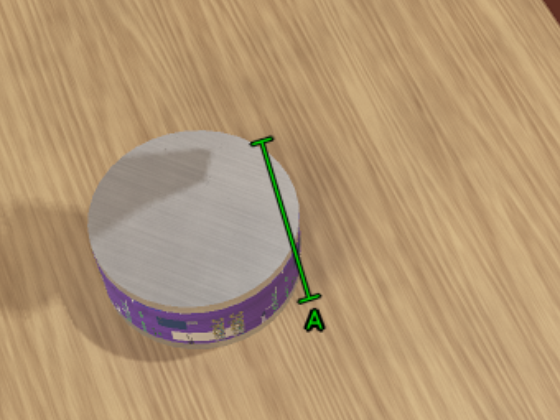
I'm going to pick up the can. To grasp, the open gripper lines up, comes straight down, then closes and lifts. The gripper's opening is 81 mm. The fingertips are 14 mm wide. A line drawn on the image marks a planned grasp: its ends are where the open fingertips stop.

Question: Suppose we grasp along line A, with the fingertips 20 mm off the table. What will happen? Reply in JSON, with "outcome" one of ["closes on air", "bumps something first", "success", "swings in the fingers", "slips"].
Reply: {"outcome": "slips"}
